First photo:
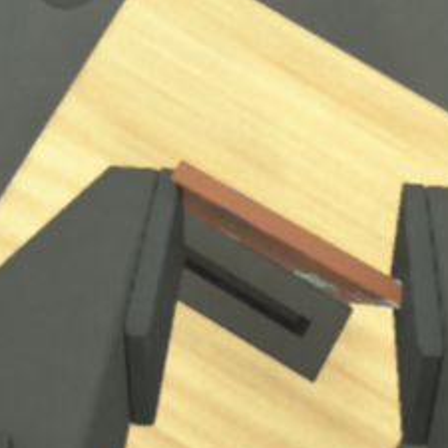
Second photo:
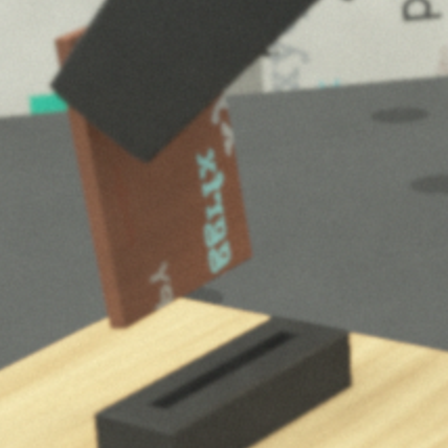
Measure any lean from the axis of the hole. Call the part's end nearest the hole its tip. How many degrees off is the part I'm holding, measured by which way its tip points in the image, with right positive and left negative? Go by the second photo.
6°
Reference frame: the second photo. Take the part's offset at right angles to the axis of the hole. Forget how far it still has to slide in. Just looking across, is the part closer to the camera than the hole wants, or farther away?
farther away
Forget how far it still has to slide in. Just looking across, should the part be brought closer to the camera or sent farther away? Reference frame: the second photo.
closer
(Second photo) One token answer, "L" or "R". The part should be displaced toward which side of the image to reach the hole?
R
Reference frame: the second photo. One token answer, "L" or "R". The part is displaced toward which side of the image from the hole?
L
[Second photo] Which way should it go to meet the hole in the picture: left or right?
Right
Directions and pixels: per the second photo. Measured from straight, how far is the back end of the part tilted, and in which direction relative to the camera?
3°, away from the camera
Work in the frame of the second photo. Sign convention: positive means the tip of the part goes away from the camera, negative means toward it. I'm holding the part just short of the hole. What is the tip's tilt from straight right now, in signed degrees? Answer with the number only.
-3
